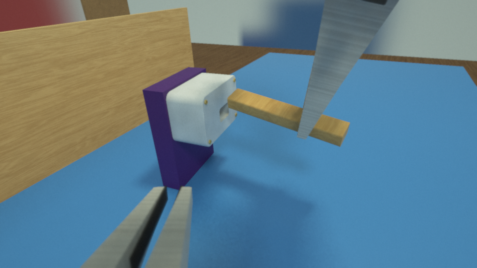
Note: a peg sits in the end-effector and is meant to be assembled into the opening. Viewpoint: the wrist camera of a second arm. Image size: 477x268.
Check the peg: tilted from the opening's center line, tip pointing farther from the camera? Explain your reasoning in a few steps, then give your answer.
If it were straight, the peg would be seen about 68° from end-on
It's seen about 61° from end-on
Its back end leans 68 - 61 = 7° closer to the camera, so its tip points farther from the camera
Final answer: Yes
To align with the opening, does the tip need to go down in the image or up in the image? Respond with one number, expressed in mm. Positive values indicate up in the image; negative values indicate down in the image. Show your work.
Tip at [233, 98], opening at [224, 112]
Gap along the axis ≈ 11.4 mm
Pushed straight in, it lands at [222, 96]
Its miss has a component of 14.9 px up in the image
Scale that way ≈ 1.0 px/mm
Offset = 14.9 / 1.0 = 14.9 mm
Final answer: -14.9
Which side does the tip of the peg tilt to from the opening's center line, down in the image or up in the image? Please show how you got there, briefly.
Tip at [233, 98]
50 mm back along its center line: [279, 113]
If it were straight, that would be at [283, 103]
The difference has a component of 10.0 px down in the image
At about 1.11 px/mm, that's 10.0 / 1.11 = 9.0 mm
Its back end leans asin(9.0 / 50) = 10° that way, so its tip points up in the image
Final answer: Up
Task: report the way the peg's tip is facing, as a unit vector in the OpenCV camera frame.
[-0.84, -0.33, 0.43]
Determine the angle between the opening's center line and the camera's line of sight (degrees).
66
